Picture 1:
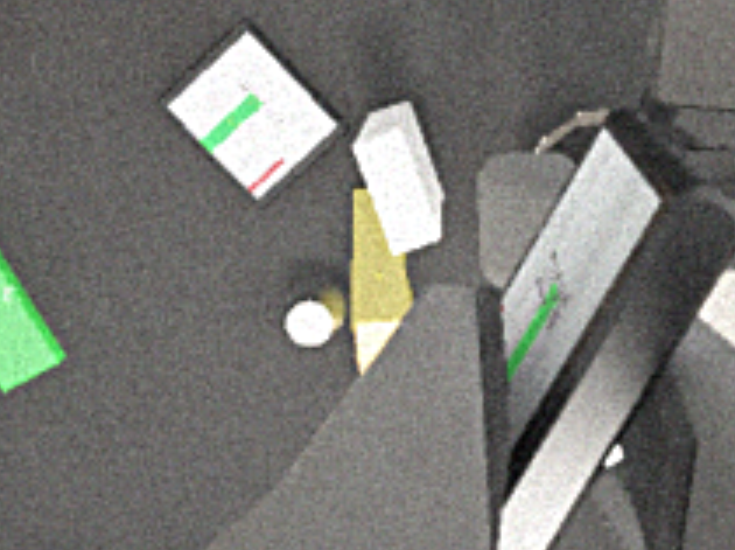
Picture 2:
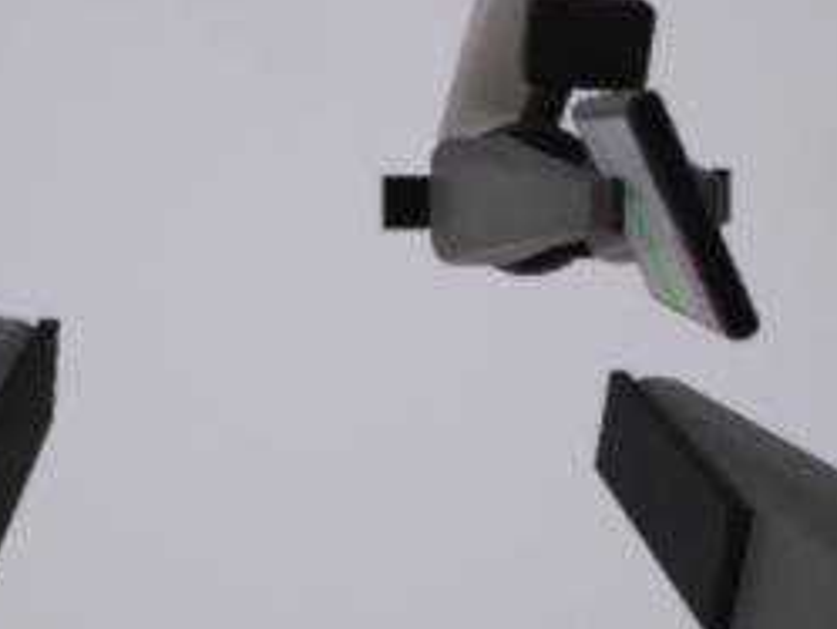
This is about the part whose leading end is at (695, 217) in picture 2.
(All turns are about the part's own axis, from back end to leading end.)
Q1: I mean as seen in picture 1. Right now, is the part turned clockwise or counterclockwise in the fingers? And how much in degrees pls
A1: clockwise, 24.1°
